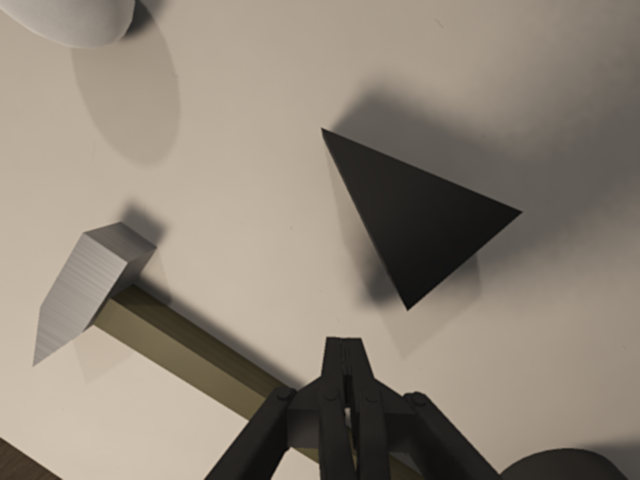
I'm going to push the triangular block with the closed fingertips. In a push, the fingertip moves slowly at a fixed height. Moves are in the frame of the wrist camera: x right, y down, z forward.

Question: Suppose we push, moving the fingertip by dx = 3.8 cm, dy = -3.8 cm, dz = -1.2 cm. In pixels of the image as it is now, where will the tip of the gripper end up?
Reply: [439, 273]

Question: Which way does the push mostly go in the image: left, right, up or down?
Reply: right

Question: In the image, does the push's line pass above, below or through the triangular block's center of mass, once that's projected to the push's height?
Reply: Below it

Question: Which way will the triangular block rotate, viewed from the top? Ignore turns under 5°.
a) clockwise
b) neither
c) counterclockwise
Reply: c
